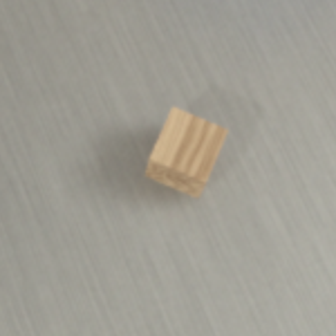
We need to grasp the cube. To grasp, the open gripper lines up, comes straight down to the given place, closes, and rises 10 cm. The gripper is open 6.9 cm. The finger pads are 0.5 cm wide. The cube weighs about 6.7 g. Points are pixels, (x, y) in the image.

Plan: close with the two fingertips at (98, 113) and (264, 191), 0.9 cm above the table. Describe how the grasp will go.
It's held firmly, and lifts cleanly.
